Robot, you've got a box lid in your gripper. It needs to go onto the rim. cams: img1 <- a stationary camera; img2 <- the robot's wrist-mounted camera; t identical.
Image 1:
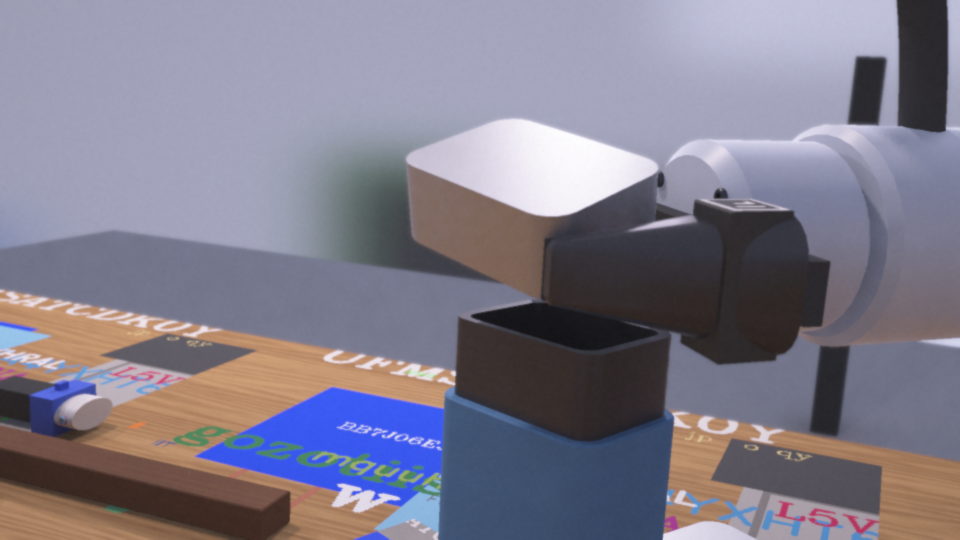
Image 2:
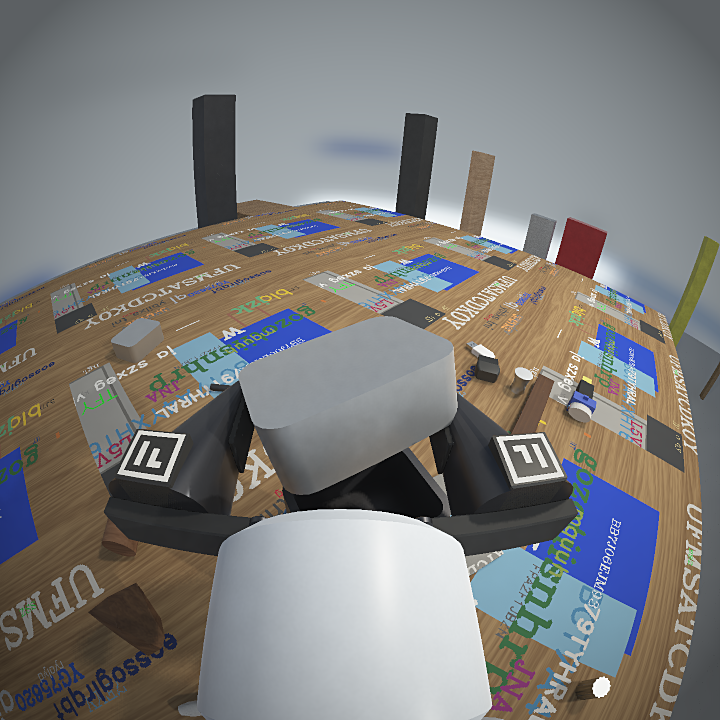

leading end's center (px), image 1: [530, 239]
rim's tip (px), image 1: [562, 324]
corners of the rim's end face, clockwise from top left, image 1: [449, 314], [539, 297], [680, 334], [591, 357]
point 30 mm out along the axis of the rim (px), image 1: [569, 223]
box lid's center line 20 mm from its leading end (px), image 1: [529, 173]
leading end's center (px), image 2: [353, 421]
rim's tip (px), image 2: [368, 499]
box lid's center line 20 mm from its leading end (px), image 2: [340, 369]
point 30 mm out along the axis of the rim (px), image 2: [377, 449]
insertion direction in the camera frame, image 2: [-0.07, 0.80, 0.59]
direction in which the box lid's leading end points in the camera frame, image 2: [0.20, 0.88, 0.44]
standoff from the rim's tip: 26.4 mm
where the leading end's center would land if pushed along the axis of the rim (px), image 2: [349, 467]
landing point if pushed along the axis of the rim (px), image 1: [524, 331]

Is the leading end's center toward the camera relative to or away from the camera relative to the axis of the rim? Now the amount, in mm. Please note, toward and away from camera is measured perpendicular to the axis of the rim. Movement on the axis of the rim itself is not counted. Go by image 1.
toward, 11.6 mm

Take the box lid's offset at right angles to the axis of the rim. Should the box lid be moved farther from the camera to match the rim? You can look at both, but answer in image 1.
Yes

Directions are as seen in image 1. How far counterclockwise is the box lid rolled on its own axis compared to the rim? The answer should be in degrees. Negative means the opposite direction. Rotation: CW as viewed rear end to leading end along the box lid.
-1

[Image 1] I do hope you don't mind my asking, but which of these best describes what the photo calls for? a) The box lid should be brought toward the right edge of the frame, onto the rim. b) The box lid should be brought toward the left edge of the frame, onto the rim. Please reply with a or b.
a

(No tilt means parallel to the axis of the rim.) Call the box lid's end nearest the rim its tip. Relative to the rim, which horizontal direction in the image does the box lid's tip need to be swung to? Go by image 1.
Left

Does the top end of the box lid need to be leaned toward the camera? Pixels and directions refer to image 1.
No

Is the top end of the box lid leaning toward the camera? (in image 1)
Yes

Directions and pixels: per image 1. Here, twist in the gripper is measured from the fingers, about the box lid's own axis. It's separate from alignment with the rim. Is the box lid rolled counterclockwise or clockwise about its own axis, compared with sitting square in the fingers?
counterclockwise
